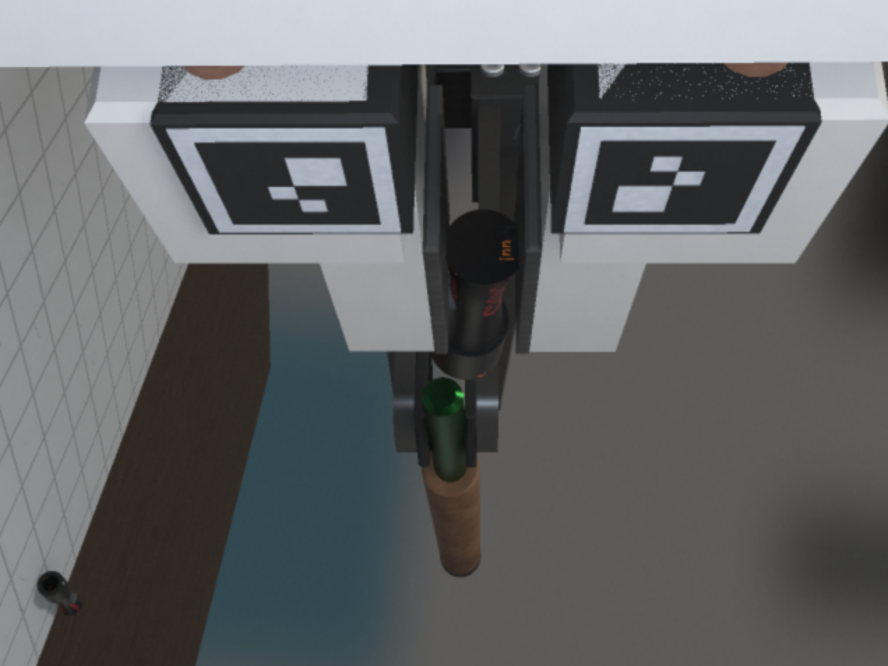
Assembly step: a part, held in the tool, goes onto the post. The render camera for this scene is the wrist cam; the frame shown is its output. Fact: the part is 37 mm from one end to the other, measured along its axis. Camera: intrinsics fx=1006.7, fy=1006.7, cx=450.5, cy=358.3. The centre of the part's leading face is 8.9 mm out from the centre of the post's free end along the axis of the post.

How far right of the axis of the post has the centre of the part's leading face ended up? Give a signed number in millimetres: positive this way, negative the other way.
4.1

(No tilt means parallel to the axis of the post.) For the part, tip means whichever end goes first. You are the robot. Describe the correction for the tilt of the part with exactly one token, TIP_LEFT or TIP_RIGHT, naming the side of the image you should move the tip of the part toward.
TIP_RIGHT

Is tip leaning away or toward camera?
away

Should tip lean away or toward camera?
toward

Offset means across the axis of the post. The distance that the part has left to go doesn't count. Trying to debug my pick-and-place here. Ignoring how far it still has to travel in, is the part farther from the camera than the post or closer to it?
Farther
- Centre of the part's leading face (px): (465, 345)
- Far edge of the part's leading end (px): (462, 311)
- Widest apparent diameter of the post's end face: 28 px
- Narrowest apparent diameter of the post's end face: 26 px
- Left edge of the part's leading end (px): (429, 347)
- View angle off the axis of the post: 19°
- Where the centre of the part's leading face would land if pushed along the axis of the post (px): (466, 366)
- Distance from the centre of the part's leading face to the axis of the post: 6.1 mm
